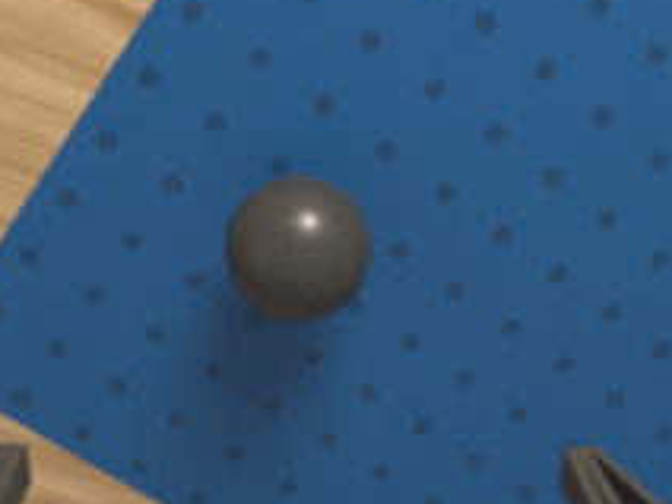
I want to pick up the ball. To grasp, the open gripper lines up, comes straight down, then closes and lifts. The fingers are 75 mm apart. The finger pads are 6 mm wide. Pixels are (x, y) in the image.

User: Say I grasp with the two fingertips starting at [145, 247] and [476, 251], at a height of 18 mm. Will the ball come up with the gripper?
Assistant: Yes
